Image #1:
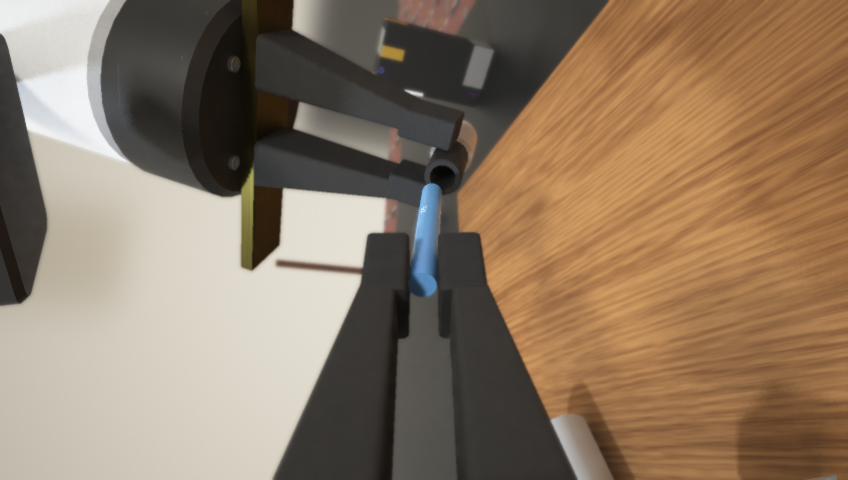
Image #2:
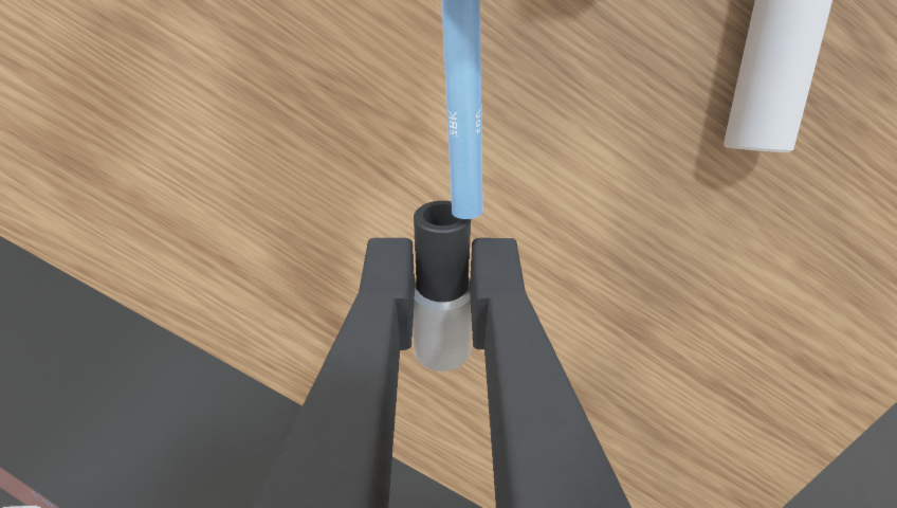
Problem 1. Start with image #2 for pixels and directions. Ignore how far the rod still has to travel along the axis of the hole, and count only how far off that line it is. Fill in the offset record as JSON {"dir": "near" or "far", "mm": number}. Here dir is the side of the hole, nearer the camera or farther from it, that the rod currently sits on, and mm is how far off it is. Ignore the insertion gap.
{"dir": "near", "mm": 2}
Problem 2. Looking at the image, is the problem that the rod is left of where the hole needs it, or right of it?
It's right of it.
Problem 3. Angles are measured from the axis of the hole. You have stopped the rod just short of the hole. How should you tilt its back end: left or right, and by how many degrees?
Right, 3°
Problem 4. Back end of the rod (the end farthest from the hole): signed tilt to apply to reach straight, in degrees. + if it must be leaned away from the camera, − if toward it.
-6°
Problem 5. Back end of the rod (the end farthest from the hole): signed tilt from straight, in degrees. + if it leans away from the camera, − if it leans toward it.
6°
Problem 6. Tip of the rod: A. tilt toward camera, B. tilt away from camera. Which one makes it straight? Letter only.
B
